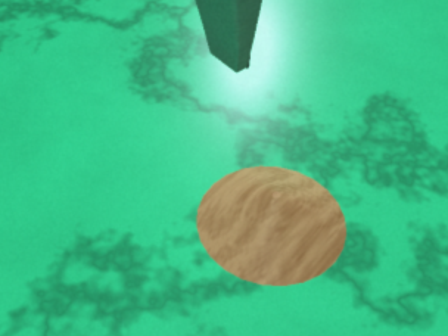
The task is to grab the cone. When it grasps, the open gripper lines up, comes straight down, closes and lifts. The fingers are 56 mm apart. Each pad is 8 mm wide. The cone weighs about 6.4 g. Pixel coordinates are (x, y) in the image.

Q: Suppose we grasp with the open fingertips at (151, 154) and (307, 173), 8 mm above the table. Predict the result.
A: The fingers miss it, and close on air.
